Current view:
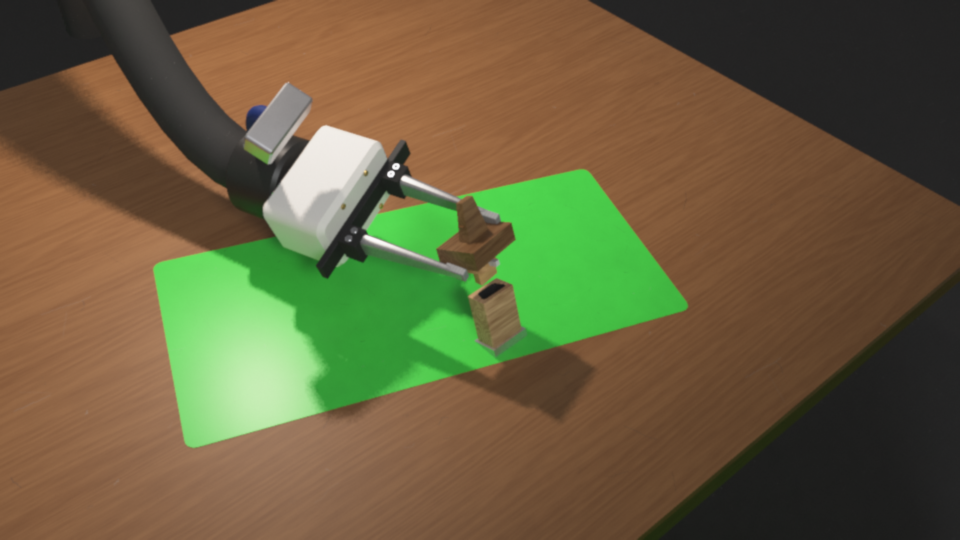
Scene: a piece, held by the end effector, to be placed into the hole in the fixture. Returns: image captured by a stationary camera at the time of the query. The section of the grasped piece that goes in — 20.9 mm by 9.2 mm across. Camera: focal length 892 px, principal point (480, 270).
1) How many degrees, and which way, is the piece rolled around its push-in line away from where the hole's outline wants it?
12° counterclockwise.
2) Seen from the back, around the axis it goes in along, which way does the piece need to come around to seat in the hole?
Clockwise
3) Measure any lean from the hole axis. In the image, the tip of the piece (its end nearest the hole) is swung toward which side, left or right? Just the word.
right
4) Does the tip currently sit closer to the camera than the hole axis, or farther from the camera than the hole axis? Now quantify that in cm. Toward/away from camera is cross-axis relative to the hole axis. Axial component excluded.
Farther, 0.07 cm
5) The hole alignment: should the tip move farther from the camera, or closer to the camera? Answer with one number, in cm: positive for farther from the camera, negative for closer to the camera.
-0.07
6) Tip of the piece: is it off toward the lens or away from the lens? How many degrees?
Toward the lens, 4°
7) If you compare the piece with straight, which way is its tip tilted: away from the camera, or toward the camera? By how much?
Toward the camera, 4 degrees
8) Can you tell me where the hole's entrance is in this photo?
(490, 290)
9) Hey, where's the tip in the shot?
(485, 278)
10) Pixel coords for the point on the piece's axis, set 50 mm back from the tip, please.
(470, 220)
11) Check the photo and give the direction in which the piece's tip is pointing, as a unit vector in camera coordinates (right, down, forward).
[0.23, 0.86, 0.45]
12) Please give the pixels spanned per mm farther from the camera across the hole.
0.7
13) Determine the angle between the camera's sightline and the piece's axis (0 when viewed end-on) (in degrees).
63°
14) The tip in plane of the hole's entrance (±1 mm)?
No
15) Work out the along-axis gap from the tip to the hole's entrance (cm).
1.10 cm
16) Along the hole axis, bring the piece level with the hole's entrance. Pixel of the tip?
(488, 290)
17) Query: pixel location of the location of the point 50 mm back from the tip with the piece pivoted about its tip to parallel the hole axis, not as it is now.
(473, 221)
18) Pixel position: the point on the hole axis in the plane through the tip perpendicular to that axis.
(487, 278)
